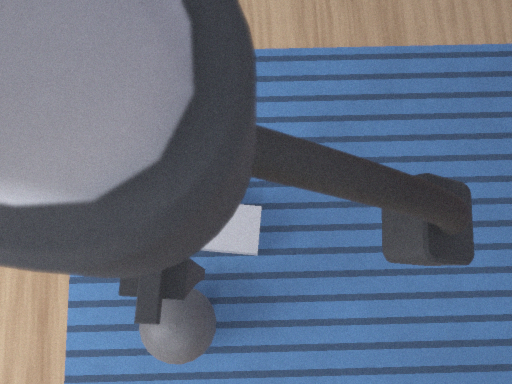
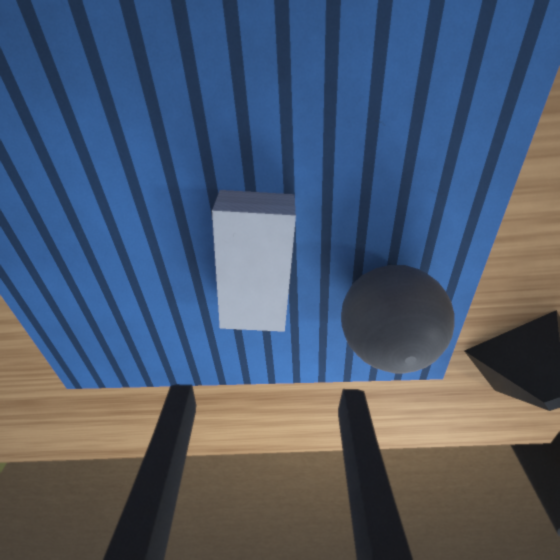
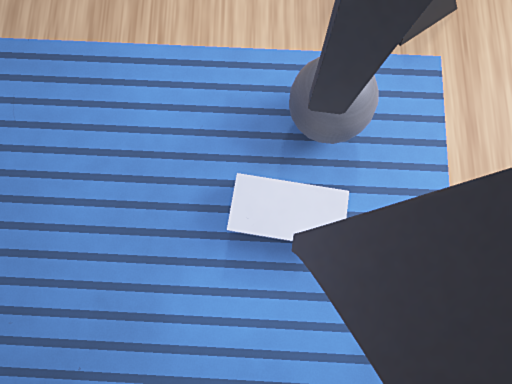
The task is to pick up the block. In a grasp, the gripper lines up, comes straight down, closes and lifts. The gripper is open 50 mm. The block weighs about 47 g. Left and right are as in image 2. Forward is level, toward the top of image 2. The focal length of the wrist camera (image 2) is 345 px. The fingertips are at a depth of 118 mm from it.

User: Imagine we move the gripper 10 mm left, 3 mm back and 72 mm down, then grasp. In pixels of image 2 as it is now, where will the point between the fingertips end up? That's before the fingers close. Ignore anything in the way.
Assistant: [252, 278]

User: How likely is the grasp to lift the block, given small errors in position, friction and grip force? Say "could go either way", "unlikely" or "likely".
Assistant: likely
